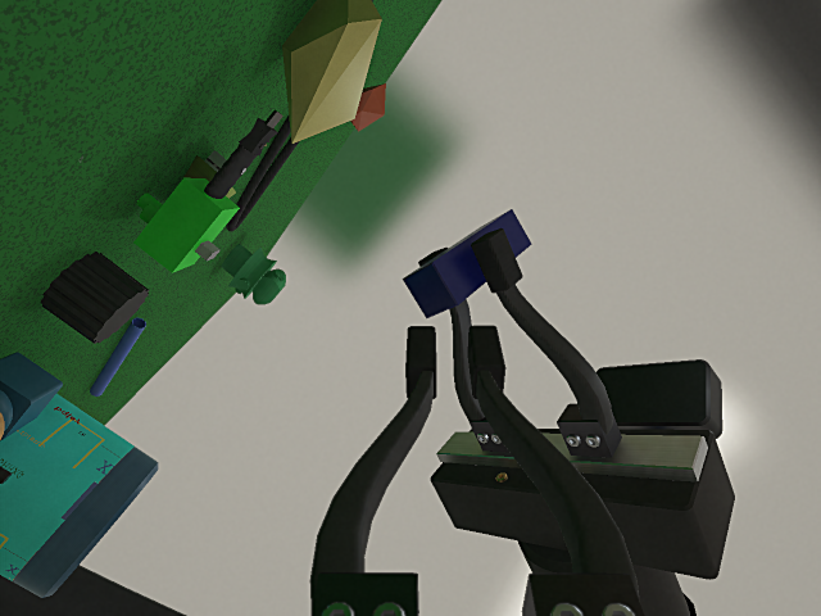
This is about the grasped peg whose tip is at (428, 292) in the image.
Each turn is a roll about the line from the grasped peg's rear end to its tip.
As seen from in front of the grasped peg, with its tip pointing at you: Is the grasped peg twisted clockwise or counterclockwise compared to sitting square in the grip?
Counterclockwise
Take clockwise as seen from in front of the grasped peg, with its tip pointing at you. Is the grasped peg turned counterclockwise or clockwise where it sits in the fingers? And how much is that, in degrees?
8° counterclockwise
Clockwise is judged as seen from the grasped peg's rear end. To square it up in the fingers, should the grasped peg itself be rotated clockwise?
No
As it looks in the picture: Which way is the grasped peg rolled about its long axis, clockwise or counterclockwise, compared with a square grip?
Counterclockwise
